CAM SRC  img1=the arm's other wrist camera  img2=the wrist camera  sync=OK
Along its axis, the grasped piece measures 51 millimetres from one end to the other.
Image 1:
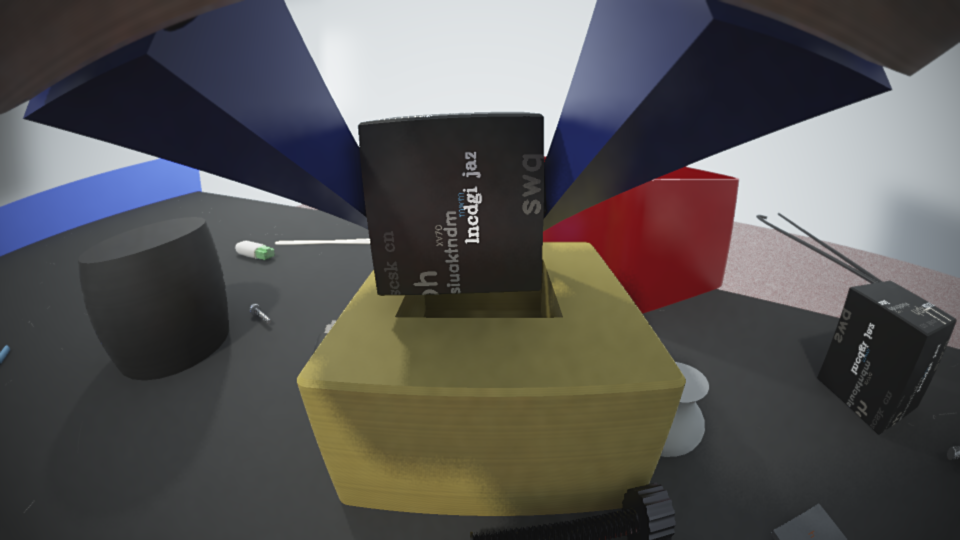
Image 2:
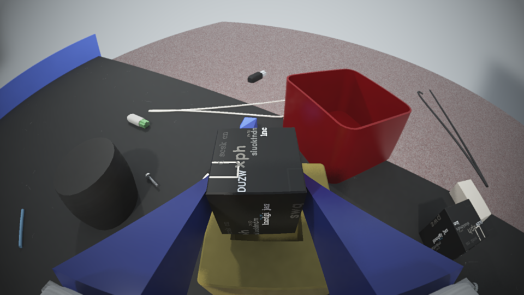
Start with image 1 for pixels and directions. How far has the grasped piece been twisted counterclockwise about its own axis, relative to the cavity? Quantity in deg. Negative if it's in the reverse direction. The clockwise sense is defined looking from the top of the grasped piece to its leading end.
2
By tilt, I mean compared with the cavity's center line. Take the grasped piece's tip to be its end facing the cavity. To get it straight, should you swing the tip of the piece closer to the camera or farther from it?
closer
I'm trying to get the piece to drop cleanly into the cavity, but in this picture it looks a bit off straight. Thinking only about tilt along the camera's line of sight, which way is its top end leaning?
Toward the camera
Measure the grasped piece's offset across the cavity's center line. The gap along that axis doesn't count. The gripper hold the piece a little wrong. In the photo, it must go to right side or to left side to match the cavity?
Right side
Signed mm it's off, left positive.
6.7 mm
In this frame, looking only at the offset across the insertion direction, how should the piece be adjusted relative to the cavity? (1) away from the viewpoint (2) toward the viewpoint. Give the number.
2
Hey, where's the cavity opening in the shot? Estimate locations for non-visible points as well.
(480,284)
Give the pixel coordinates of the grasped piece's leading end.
(461,263)
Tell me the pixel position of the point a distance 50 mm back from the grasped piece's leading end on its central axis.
(454,116)
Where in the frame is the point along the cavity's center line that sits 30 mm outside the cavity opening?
(479,200)
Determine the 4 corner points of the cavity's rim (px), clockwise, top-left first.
(421,260), (543,259), (563,317), (394,317)
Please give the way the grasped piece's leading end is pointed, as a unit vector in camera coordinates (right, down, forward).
[0.03, 0.92, 0.40]
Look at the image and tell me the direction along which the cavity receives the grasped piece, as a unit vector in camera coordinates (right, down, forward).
[0.01, 0.93, 0.36]
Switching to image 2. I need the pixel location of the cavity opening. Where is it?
(267,210)
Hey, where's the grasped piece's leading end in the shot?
(258,203)
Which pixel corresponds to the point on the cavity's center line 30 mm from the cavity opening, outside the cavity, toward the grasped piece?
(268,186)
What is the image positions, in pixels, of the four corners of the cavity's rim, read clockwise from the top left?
(236,183), (298,184), (303,241), (230,239)
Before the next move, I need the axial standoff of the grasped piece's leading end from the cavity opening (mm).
7.5 mm
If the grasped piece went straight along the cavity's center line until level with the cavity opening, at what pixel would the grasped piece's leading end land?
(258,209)
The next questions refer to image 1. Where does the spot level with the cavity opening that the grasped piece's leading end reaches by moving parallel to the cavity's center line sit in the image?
(461,282)
